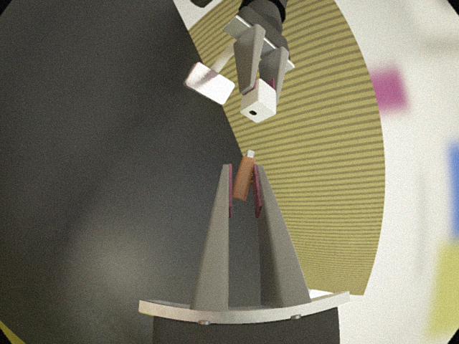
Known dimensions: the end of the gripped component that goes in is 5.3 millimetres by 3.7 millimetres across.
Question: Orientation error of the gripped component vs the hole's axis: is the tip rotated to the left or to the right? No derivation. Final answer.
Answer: right
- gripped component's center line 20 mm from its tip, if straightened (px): (247, 180)
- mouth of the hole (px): (253, 112)
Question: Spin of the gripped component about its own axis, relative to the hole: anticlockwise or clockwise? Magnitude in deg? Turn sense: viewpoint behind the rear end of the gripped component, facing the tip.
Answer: Unclear from this view: somewhere between 22° anticlockwise and 75° anticlockwise. I'd look again from closer, or from another side.
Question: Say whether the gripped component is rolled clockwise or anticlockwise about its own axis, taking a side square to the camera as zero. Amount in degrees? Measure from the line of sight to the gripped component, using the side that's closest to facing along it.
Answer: Unclear from this view: somewhere between 11° clockwise and 42° anticlockwise. I'd look again from closer, or from another side.
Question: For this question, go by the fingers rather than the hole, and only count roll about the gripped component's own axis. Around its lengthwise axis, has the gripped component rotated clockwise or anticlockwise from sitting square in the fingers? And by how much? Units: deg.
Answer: Hard to tell from this view: somewhere between 44° clockwise and 10° anticlockwise. I'd look again from closer, or from another side.
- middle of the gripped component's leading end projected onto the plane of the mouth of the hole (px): (254, 114)
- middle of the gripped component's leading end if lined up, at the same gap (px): (249, 150)
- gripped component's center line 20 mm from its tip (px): (242, 180)
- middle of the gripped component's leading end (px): (250, 151)
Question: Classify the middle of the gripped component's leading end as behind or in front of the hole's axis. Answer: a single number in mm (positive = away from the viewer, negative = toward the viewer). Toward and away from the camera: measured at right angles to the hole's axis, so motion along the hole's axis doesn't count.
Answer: 2
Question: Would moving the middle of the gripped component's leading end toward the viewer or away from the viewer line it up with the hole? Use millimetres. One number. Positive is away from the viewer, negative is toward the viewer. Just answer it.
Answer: -2
